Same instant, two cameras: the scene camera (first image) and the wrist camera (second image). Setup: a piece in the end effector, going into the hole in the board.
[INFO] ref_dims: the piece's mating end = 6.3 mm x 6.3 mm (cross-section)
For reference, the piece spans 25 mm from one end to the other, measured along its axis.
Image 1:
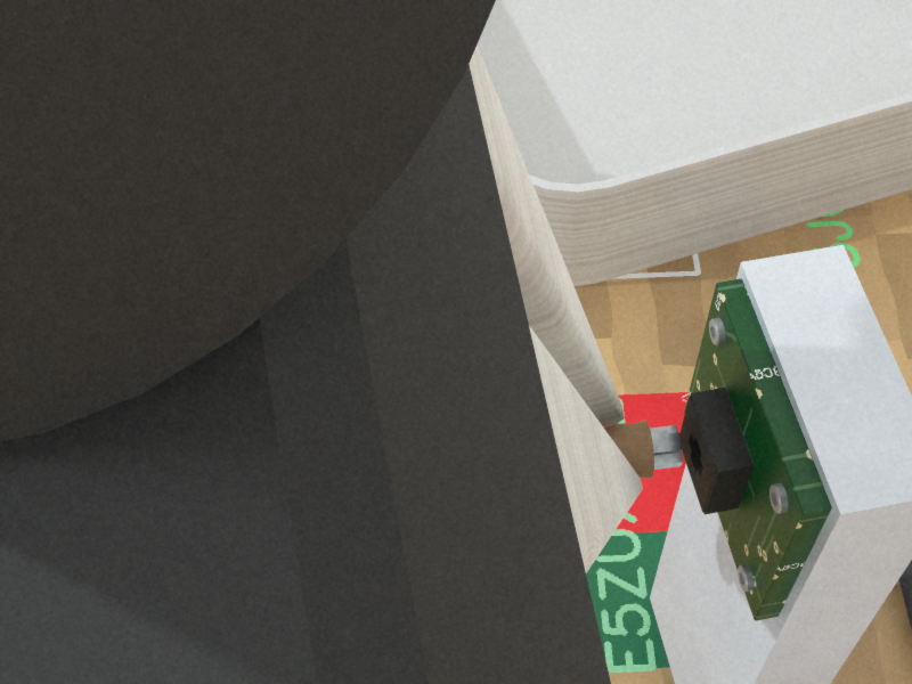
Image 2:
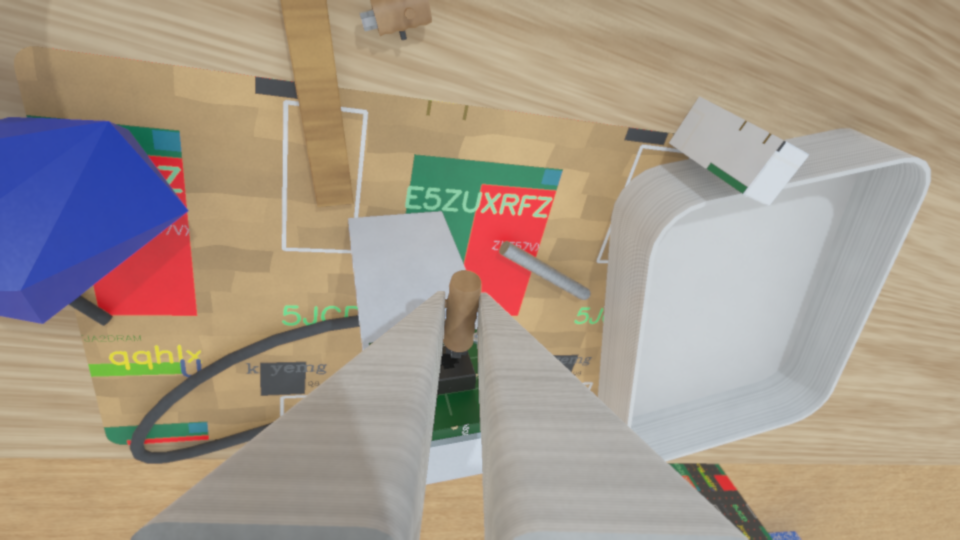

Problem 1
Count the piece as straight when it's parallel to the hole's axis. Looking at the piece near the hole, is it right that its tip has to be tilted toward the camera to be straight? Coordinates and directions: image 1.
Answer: No
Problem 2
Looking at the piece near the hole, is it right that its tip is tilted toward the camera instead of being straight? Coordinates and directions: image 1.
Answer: Yes
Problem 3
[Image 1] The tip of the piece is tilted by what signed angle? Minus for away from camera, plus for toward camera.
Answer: +5°
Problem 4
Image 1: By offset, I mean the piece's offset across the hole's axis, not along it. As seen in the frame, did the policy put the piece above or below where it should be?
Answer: Above
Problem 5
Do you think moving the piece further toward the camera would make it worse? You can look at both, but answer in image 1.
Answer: No
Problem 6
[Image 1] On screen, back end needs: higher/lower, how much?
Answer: Lower, 3°
